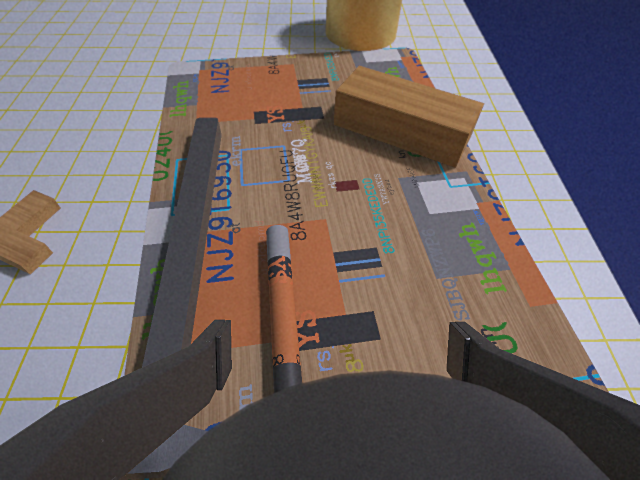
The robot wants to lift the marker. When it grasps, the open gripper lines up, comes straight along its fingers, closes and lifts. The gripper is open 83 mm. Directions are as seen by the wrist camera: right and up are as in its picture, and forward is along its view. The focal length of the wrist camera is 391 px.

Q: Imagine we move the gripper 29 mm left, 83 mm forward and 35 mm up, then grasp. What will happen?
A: The fingers miss it, and close on air.

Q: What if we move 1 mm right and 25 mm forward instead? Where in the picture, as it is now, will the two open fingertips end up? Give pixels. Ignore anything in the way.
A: [247, 329] and [432, 330]

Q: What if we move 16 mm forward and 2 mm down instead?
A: [240, 338] and [435, 340]

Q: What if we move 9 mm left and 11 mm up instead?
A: [207, 315] and [423, 317]
